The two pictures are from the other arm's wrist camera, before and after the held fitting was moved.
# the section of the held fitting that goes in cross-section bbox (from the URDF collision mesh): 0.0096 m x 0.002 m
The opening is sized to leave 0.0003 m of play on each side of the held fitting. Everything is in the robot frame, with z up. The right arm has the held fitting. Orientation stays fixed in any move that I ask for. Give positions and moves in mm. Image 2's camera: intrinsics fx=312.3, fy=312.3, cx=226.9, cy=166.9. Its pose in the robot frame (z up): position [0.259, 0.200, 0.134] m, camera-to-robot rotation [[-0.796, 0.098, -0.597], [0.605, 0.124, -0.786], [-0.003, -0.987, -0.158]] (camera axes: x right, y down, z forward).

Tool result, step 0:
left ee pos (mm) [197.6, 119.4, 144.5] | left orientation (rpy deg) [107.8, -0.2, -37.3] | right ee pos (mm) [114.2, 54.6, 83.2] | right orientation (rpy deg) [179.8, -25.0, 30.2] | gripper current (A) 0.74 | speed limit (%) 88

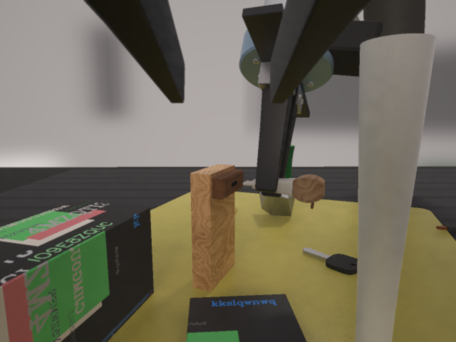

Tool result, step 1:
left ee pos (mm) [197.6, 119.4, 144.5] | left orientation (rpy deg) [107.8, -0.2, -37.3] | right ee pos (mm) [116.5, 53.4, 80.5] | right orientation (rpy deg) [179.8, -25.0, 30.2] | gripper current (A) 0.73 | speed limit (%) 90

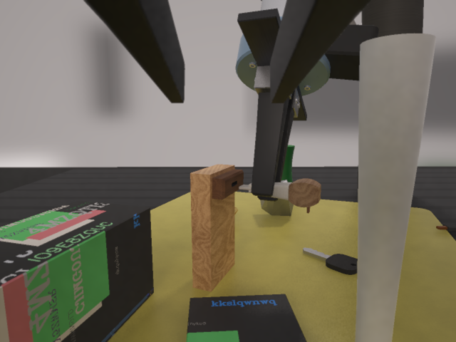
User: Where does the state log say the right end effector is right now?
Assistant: [116.5, 53.4, 80.5]
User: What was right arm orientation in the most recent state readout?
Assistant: [179.8, -25.0, 30.2]
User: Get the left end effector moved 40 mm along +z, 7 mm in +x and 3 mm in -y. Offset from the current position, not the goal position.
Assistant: [7.0, -3.0, 40.0]
